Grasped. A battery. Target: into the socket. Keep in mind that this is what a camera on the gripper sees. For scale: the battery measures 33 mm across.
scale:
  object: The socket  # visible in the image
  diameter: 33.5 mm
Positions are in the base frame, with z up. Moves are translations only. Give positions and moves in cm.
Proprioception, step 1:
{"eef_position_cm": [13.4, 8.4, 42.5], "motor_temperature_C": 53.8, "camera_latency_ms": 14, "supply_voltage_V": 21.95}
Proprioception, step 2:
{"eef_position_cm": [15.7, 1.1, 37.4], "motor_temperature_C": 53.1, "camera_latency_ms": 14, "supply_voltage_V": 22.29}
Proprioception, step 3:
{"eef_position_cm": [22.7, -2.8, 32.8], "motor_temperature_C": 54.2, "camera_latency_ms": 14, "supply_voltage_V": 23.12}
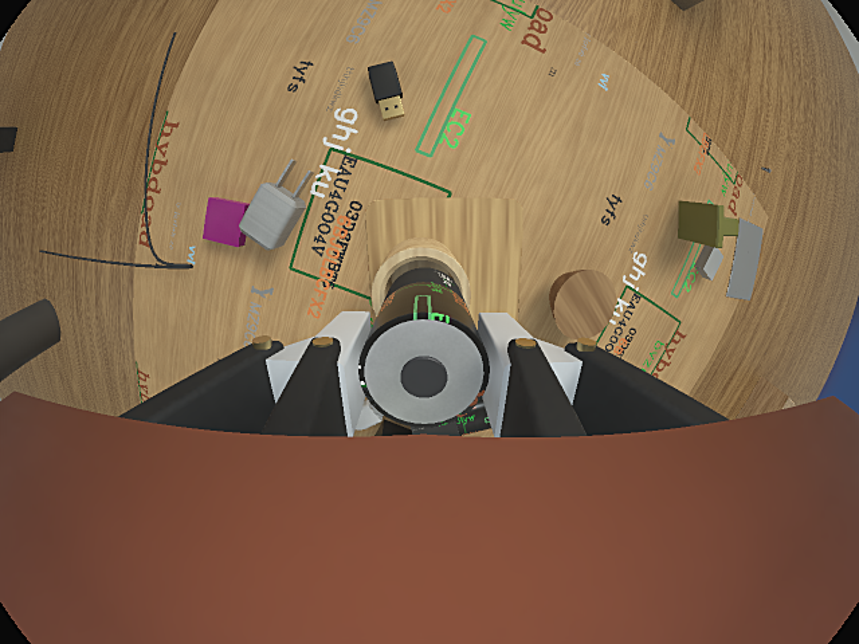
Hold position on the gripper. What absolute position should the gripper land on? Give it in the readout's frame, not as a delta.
[22.7, -2.8, 32.8]
